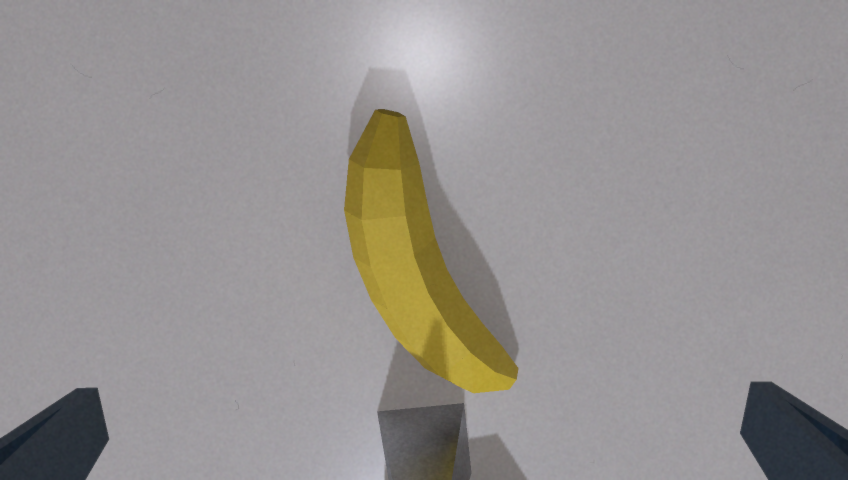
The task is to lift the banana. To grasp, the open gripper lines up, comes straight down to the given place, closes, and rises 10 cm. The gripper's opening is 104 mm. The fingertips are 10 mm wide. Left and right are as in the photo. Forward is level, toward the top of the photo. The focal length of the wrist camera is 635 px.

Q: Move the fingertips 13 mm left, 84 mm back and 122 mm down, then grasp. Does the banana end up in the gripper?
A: No
